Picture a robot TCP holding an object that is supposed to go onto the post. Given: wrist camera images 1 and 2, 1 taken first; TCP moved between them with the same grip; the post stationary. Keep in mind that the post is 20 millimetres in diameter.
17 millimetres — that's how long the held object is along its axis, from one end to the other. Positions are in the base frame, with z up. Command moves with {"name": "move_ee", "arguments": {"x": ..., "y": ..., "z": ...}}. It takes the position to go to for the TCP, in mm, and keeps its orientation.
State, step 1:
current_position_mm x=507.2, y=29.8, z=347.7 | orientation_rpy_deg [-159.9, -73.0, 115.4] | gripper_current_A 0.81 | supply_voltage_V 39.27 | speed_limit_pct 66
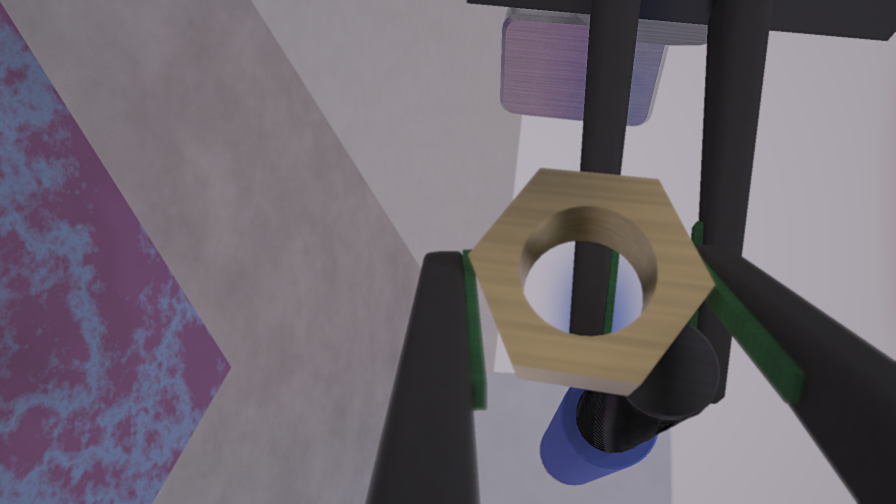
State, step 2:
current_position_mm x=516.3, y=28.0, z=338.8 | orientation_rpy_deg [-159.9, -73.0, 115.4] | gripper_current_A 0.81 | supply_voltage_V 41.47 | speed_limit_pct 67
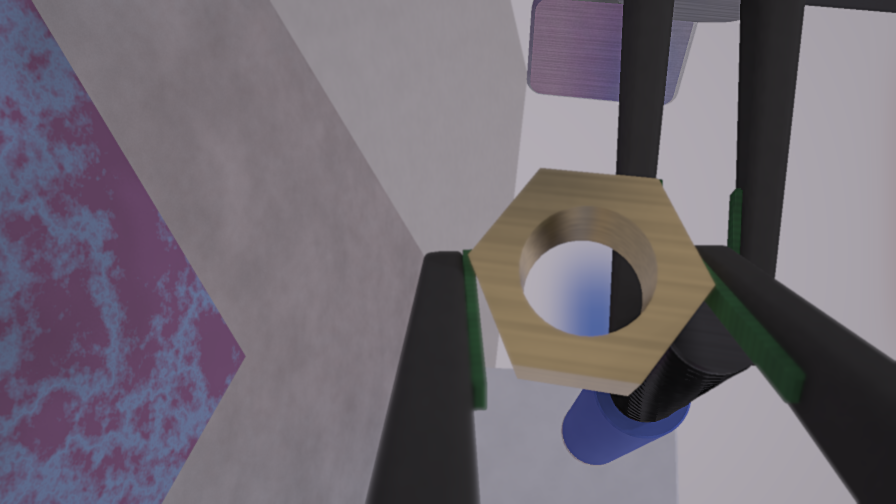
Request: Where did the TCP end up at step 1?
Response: x=507.2, y=29.8, z=347.7

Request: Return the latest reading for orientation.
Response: [-159.9, -73.0, 115.4]
